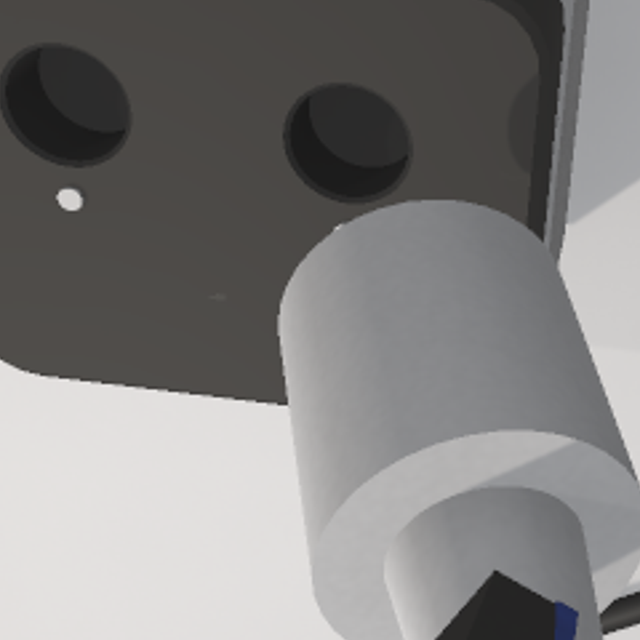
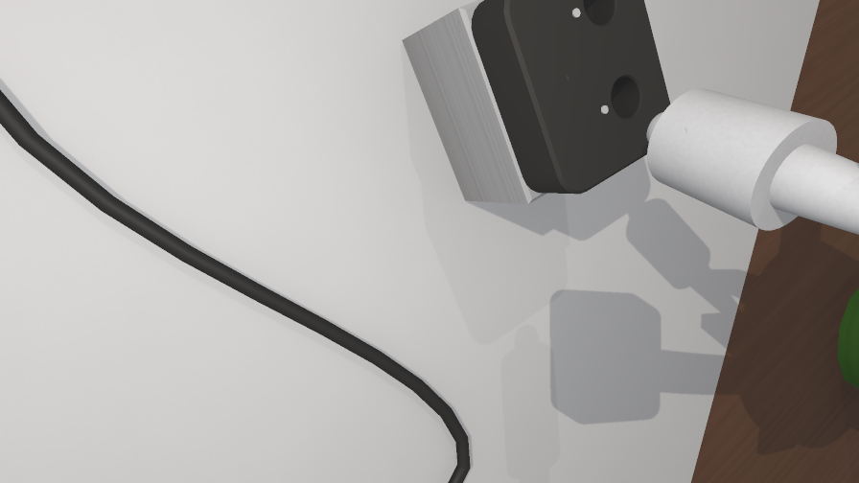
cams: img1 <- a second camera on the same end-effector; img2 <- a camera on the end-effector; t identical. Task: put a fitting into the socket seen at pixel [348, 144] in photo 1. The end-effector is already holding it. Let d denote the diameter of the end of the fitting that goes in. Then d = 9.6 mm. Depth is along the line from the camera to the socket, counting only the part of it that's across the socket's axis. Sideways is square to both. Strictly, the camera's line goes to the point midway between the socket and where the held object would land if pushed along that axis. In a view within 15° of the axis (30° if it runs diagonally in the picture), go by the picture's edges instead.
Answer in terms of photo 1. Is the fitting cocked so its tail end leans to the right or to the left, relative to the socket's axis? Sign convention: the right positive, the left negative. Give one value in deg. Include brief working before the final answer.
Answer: Leading end at [411, 262]
30 mm back along its center line: [480, 537]
If it were straight, that would be at [323, 477]
The difference has a component of 171.6 px to the right
At about 16.24 px/mm, that's 171.6 / 16.24 = 10.6 mm
Its tail end leans asin(10.6 / 30) = 21° that way, so its leading end points to the left
=> 21
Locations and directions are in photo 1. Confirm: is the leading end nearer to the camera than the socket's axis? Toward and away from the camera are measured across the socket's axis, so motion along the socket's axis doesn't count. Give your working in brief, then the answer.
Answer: Photo 1: leading end at [411, 262], socket at [348, 144]
Photo 2: leading end at [659, 128], socket at [627, 97]
Let g be the gap along the axis, d the offset away from photo 1's camera, and s the offset to the right in photo 1
s ≈ 8.5 mm
In photo 1 it looks 5.4 mm out along the axis: 0.42 g + 0.9 d - 0.07 s = 5.4
In photo 2 it looks 6.3 mm out along the axis: 0.74 g - 0.67 d - 0.09 s = 6.3
Solving: g = 11.0 mm, d = 1.6 mm
=> no
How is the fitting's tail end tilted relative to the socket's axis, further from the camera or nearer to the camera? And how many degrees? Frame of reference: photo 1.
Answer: 2° further
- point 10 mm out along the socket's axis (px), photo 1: [320, 191]
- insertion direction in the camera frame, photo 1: [0.00, -0.48, 0.87]
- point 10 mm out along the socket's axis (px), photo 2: [661, 91]
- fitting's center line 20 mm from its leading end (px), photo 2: [737, 156]
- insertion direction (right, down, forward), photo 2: [-0.45, -0.10, 0.89]
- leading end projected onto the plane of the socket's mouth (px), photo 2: [622, 132]
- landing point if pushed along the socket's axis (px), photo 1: [434, 206]
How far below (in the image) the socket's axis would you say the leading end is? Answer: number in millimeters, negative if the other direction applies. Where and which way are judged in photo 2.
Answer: 8.3
